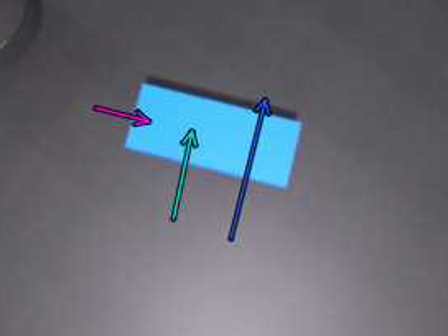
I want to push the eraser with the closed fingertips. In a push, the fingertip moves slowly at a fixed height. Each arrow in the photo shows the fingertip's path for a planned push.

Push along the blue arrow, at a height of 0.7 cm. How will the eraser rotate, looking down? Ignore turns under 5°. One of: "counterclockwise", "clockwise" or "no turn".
counterclockwise
